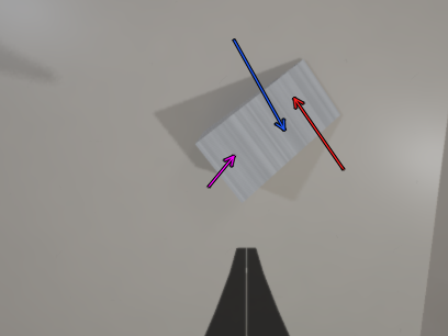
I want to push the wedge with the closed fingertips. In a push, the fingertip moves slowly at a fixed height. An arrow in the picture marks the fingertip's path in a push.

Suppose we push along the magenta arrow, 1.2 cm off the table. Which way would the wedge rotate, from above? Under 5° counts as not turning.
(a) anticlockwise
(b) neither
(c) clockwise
b
